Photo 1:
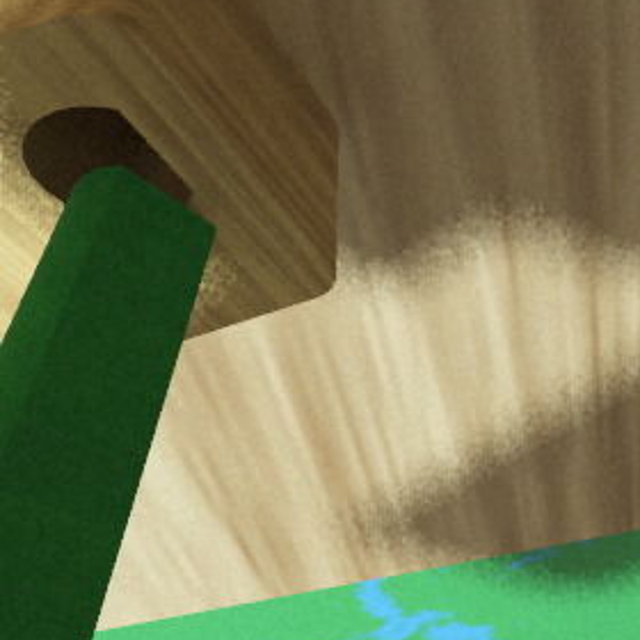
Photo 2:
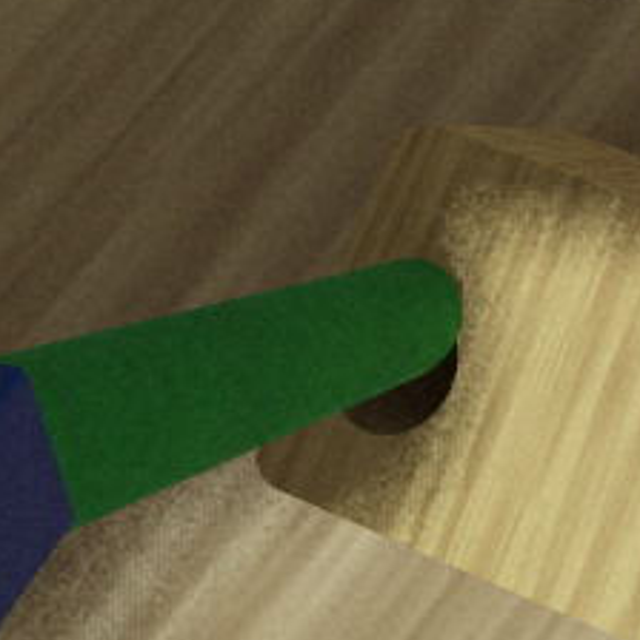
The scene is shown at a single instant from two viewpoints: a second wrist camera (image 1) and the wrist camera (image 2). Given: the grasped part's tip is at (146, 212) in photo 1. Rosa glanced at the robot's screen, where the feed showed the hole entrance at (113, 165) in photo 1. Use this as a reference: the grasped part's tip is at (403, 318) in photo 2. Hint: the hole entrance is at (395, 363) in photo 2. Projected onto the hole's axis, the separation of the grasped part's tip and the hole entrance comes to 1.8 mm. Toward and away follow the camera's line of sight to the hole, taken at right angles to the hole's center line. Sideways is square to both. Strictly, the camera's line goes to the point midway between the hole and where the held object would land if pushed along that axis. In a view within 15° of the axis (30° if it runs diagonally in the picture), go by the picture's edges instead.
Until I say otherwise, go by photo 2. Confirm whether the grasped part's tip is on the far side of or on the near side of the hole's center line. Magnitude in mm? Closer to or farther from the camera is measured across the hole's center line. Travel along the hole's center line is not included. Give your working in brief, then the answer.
Photo 2: tip at (403, 318), hole at (395, 363)
Photo 1: tip at (146, 212), hole at (113, 165)
Let g be the gap along the axis, d the offset away from photo 2's camera, and s the offset downward in photo 2
s ≈ -3.7 mm
In photo 2 it looks -1.1 mm out along the axis: 0.53 g + 0.85 d + 0.02 s = -1.1
In photo 1 it looks 3.5 mm out along the axis: 0.61 g - 0.77 d - 0.18 s = 3.5
Solving: g = 1.7 mm, d = -2.3 mm
Answer: 2.3 mm to the near side
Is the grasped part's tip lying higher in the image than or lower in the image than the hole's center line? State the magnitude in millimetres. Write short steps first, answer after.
Tip at (403, 318), hole at (395, 363)
Gap along the axis ≈ 1.8 mm
Pushed straight in, it lands at (414, 316)
Its miss has a component of 41.3 px toward the top of the picture
Scale that way ≈ 11.07 px/mm
Offset = 41.3 / 11.07 = 3.7 mm
Answer: 3.7 mm higher
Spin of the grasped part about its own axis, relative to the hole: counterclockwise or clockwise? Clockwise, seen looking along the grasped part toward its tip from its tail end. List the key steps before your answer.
Across its tip, its midline runs from (394, 381) to (412, 258)
Matched to the hole, that would run from (378, 378) to (428, 260)
So it's rolled about 17° counterclockwise
Answer: Counterclockwise
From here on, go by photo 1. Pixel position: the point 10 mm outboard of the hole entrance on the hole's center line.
(95, 234)
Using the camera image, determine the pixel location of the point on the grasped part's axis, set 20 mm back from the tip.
(86, 371)
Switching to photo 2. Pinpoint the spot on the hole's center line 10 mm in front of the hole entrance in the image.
(325, 383)
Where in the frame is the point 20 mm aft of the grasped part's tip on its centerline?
(275, 362)
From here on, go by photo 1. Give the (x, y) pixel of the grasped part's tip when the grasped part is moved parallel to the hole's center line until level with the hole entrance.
(149, 201)
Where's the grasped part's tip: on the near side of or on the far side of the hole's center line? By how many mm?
3.1 mm to the far side
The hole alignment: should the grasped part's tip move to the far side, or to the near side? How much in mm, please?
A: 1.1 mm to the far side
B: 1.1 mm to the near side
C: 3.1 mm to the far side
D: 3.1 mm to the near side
D
